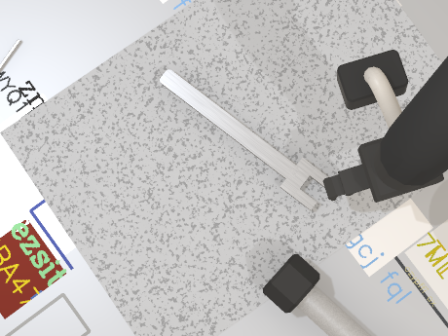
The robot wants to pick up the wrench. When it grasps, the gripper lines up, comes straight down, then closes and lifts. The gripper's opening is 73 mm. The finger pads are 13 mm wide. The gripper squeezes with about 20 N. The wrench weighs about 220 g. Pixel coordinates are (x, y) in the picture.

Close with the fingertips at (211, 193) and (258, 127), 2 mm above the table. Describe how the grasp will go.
It's held firmly, and lifts cleanly.
